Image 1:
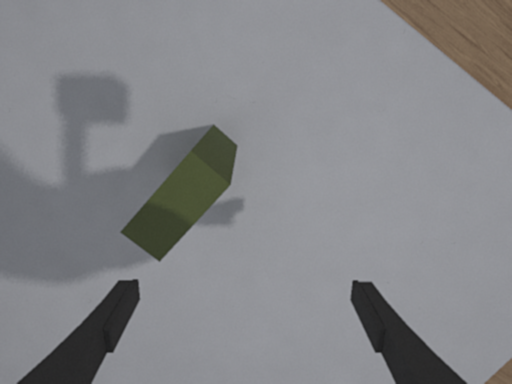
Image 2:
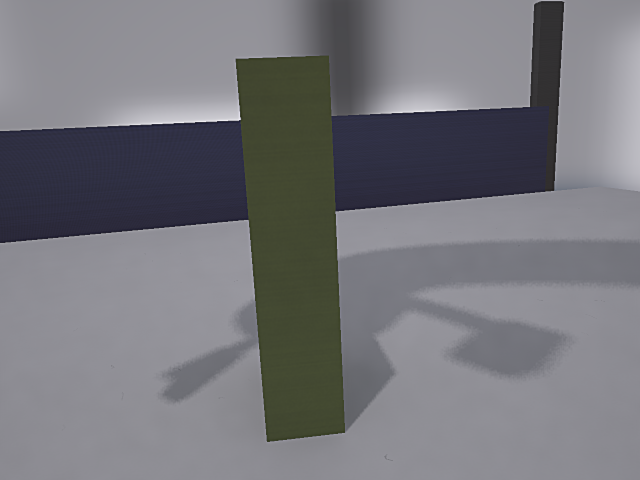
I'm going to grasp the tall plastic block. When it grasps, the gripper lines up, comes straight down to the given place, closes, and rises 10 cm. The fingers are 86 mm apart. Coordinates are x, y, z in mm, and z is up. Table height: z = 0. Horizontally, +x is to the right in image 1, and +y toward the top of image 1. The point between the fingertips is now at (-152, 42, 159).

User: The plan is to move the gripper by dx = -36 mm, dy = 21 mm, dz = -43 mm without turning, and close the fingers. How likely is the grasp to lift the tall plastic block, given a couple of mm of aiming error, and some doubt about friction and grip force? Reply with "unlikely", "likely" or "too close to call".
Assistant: too close to call

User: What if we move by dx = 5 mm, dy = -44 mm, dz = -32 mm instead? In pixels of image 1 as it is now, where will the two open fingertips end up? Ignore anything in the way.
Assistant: (176, 328) and (337, 328)

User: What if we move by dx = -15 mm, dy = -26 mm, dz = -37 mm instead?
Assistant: (136, 293) and (299, 294)
